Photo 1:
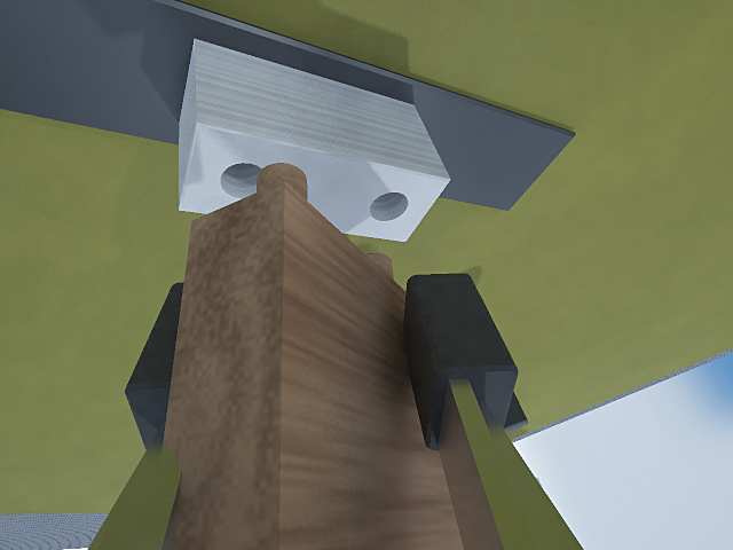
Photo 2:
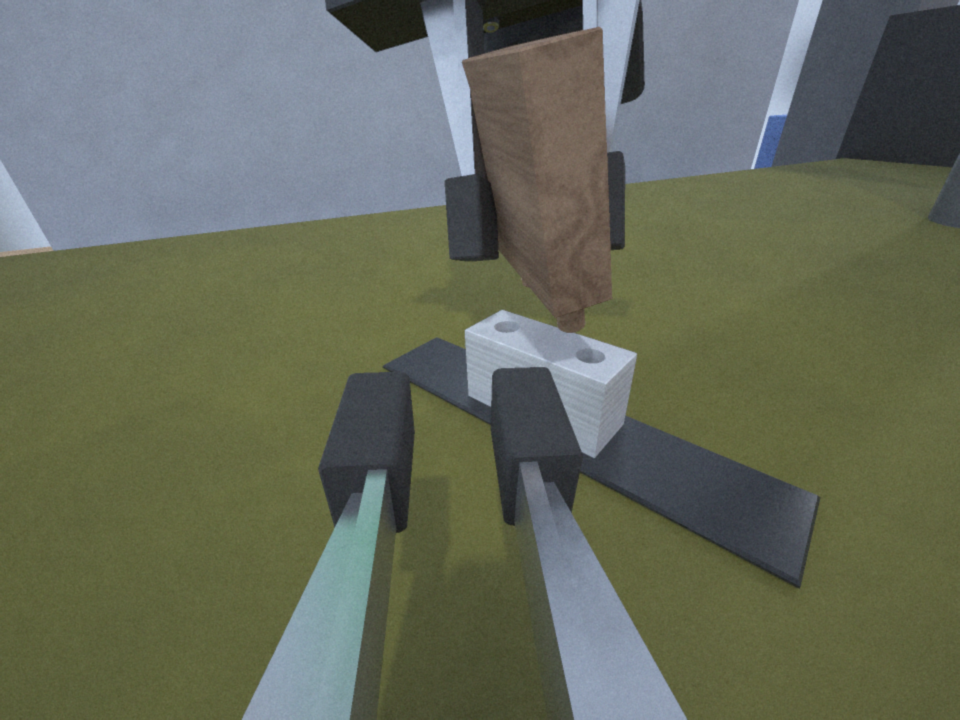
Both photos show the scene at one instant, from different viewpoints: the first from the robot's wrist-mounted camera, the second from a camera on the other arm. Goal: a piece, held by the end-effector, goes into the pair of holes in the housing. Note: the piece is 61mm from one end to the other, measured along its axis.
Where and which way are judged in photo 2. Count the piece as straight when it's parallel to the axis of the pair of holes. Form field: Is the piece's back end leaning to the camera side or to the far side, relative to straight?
The back end leans 6.8° to the camera side.

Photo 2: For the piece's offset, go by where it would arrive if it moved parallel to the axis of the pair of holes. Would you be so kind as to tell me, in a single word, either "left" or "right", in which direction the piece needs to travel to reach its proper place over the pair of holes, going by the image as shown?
left

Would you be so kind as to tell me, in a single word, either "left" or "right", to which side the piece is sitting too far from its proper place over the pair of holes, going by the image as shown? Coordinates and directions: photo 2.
right

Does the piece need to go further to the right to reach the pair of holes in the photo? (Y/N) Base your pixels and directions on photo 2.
N

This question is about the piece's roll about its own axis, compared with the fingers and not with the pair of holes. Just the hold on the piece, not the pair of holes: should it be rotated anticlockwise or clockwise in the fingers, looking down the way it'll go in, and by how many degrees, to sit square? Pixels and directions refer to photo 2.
Clockwise, 31.2°

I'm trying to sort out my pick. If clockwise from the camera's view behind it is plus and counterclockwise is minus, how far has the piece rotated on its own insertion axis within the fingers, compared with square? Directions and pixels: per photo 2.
-31.2°

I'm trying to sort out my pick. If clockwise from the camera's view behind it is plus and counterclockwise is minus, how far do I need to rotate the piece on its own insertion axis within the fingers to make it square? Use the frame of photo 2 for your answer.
31.2°

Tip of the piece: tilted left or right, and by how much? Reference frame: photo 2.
Right by 9.7°

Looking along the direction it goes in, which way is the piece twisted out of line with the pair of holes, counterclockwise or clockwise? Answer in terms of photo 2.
It's twisted 35.8° clockwise out of line.

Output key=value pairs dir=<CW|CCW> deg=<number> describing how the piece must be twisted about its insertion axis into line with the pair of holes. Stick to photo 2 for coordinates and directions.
dir=CCW deg=35.8

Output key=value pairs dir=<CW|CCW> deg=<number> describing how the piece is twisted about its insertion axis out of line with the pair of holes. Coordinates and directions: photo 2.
dir=CW deg=35.8

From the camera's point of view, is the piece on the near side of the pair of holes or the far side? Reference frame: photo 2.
The far side.
